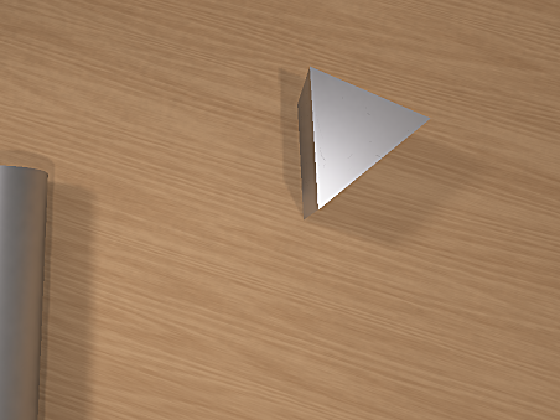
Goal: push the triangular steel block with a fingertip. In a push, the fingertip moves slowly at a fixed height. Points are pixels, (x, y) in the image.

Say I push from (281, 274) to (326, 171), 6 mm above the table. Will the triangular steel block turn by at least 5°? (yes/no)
no

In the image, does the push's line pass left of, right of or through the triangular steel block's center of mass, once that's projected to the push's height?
Through it

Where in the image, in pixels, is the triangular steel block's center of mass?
(341, 144)

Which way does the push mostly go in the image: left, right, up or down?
up
